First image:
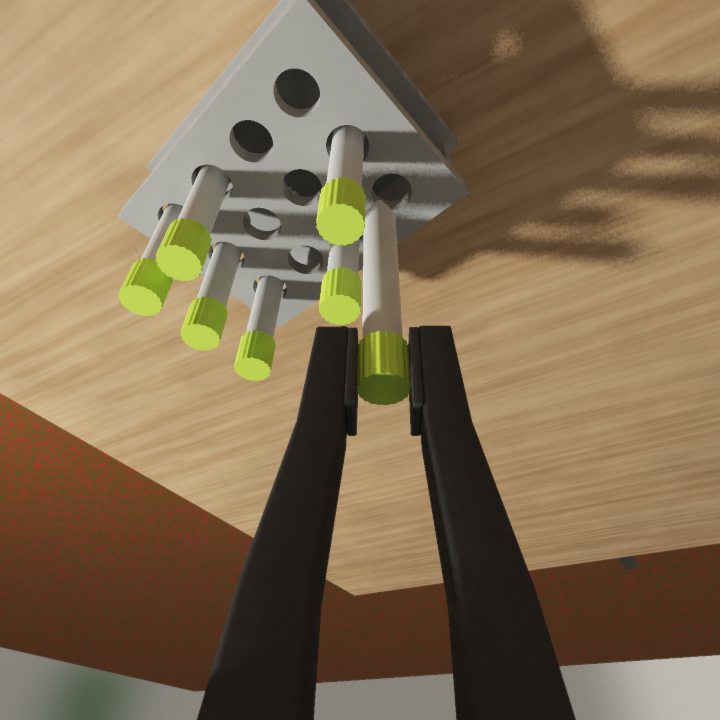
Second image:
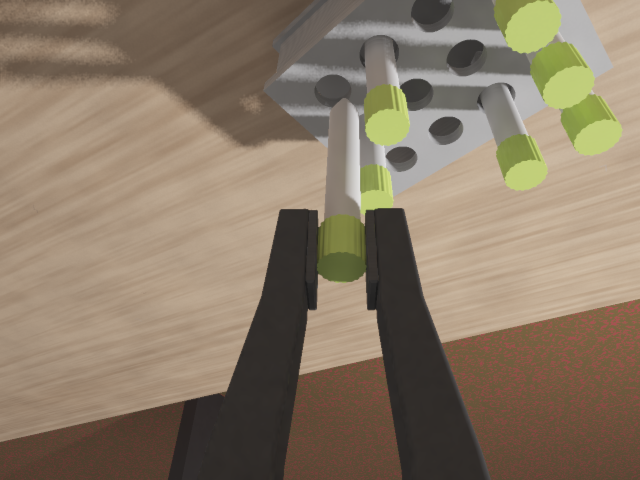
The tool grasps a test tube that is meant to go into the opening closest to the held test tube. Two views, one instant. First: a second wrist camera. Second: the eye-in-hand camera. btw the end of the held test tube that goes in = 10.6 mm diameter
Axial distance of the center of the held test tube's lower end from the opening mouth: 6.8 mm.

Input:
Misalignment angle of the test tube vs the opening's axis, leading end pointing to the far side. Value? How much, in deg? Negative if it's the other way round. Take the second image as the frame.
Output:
+1
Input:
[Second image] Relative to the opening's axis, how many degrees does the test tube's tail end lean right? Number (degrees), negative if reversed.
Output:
-1
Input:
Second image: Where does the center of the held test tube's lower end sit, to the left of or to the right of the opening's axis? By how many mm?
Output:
right, 4 mm
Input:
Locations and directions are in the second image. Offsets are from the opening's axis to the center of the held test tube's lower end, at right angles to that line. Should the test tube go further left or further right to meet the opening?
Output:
left
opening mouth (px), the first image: (391,192)
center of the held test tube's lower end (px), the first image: (379,203)
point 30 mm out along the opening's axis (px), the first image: (392,244)
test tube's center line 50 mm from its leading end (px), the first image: (381,304)
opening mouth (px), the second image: (332,91)
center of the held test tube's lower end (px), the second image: (344,101)
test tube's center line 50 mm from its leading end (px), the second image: (342,191)
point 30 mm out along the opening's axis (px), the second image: (332,139)
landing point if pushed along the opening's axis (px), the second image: (344,91)
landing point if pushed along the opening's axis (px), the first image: (379,192)
